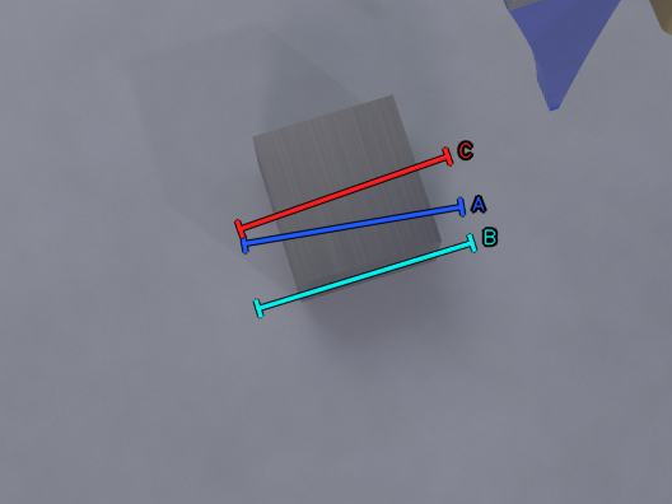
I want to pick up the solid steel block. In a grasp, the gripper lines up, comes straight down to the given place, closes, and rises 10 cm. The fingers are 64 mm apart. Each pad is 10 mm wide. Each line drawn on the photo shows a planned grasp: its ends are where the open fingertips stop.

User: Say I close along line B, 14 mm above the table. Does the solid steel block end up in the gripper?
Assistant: Yes.
